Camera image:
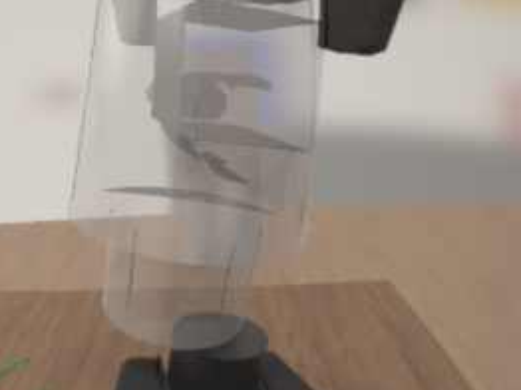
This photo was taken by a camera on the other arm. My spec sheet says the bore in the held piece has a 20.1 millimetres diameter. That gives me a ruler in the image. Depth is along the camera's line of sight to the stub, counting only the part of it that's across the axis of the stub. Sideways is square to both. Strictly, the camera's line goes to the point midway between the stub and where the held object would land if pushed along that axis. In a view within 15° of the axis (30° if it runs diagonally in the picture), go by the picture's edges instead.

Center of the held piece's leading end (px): [173, 310]
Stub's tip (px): [221, 333]
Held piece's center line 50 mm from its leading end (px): [202, 64]
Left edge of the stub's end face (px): [173, 326]
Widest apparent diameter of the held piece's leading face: 140 px
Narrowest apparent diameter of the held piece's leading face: 67 px
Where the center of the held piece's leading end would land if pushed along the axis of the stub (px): [172, 315]
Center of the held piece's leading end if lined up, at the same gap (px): [222, 328]

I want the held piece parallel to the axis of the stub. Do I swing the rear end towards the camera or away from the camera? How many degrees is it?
Away, 3°

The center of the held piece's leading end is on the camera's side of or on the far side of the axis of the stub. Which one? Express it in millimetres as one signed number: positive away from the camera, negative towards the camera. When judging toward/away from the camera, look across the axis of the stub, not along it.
5.1

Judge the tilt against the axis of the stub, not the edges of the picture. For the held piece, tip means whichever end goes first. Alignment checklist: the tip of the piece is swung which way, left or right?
left

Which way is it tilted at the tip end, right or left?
left

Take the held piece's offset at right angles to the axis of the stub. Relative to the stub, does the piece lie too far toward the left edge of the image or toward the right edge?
It lies too far toward the left edge.
